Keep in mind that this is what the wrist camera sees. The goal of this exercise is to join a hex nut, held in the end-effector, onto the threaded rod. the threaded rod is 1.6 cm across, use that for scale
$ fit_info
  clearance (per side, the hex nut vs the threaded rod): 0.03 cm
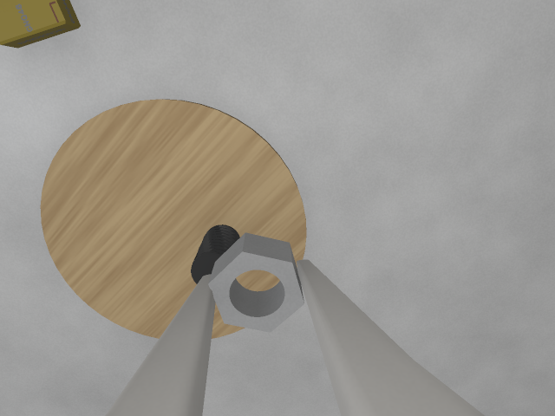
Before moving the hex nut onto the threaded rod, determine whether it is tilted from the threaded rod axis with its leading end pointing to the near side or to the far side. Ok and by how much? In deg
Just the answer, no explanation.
0°
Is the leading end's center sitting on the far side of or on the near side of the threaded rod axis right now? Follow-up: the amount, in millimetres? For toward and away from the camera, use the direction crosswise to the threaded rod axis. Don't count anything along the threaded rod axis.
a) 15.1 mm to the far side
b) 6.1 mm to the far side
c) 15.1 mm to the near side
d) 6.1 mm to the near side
d
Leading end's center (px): (258, 270)
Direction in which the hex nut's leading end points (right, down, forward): [-0.03, -0.34, 0.94]
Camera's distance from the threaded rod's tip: 11.7 cm
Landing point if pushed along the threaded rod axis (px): (258, 265)
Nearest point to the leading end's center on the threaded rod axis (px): (211, 278)
